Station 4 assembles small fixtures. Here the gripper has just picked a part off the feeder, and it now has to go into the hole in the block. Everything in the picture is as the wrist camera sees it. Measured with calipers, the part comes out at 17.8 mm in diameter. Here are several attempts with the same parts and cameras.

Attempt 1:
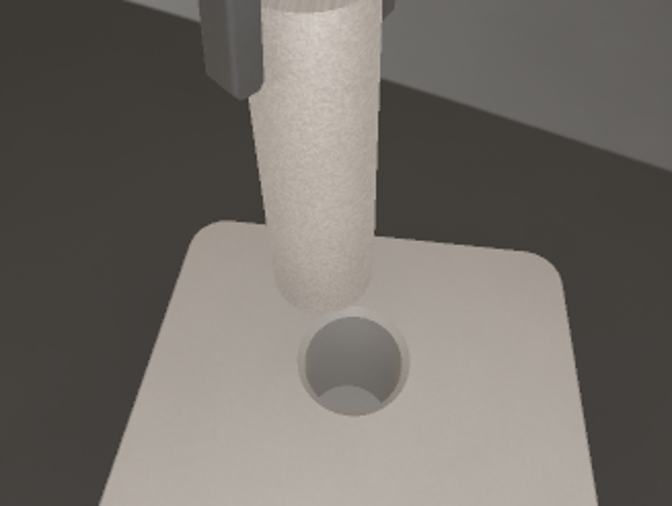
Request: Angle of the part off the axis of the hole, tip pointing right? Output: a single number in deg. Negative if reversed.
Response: 3
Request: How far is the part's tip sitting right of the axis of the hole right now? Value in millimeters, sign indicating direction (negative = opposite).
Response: -6.5
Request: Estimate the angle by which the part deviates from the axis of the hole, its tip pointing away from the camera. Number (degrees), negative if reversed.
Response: 3
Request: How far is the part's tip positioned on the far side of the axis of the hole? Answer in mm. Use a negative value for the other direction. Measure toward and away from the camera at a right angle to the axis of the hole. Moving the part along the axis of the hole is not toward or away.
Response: 8.1
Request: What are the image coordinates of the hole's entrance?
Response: (353, 357)

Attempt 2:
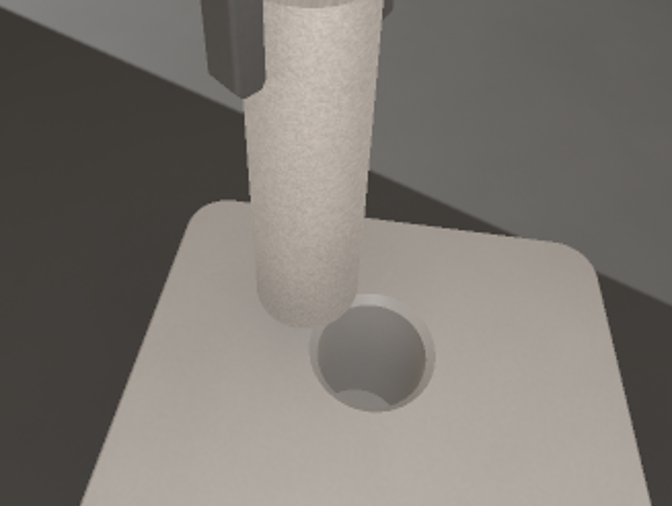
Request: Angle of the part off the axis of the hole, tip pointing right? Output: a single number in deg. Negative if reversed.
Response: 2
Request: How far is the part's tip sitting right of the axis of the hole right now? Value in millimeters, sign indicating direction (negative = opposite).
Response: -12.5
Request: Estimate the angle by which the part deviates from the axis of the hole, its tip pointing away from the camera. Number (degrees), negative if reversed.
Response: 3
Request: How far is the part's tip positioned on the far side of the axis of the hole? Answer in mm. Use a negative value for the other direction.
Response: 10.4
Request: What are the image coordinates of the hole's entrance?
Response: (372, 348)
